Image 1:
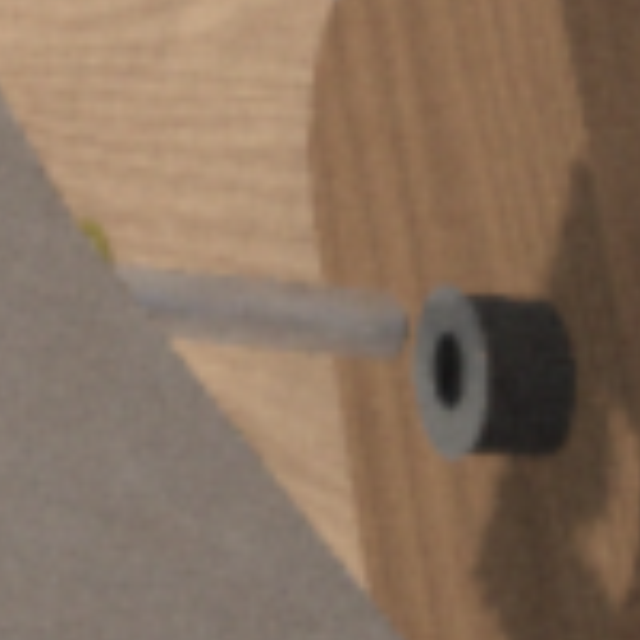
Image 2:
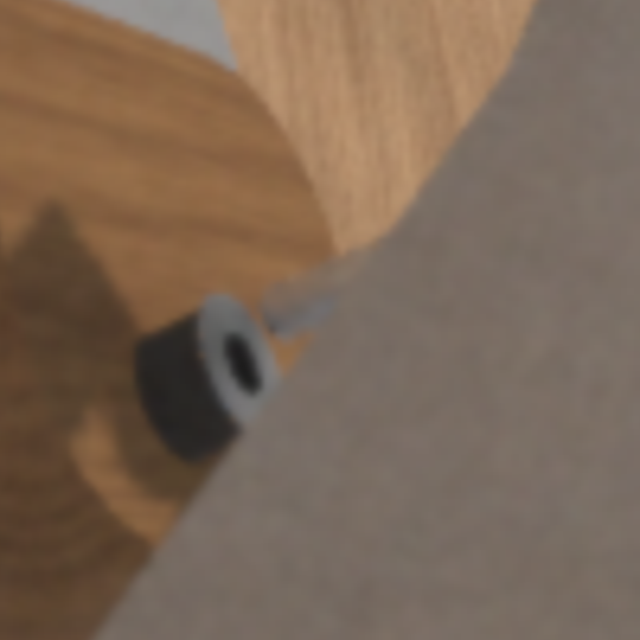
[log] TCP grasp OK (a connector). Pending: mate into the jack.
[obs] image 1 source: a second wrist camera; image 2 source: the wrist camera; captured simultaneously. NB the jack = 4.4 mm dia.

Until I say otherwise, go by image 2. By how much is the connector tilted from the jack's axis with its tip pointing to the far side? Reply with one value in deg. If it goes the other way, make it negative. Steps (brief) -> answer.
Tip at (270, 317)
10 mm back along its center line: (407, 259)
If it were straight, that would be at (404, 253)
The difference has a component of 0.9 px to the far side
At about 5.33 px/mm, that's 0.9 / 5.33 = 0.2 mm
Its rear end leans asin(0.2 / 10) = 1° that way, so its tip points to the near side
=> -1
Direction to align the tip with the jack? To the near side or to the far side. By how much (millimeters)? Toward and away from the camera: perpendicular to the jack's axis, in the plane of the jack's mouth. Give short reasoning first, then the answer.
Image 2: tip at (270, 317), jack at (242, 364)
Image 1: tip at (398, 327), jack at (449, 371)
Let g be the gap along the axis, d the offset away from image 2's camera, and s the offset downward in image 2
s ≈ -1.9 mm
In image 2 it looks 2.8 mm out along the axis: 0.91 g + 0.41 d = 2.8
In image 1 it looks -2.3 mm across the axis (down is positive): -0.83 d - 0.56 s = -2.3
Solving: g = 1.3 mm, d = 4.1 mm
=> Near side, 4.1 mm
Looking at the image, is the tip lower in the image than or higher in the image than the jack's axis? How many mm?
Higher, 1.9 mm
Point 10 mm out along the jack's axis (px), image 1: (271, 359)
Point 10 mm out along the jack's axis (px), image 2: (378, 298)
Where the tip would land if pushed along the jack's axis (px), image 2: (254, 325)
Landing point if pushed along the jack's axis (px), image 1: (420, 329)
